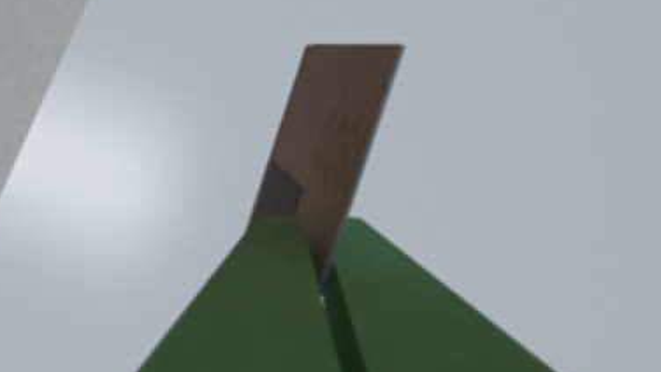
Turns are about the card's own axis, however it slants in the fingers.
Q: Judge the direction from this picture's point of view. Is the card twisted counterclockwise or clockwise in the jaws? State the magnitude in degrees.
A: 15 degrees clockwise
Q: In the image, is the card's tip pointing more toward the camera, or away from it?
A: away
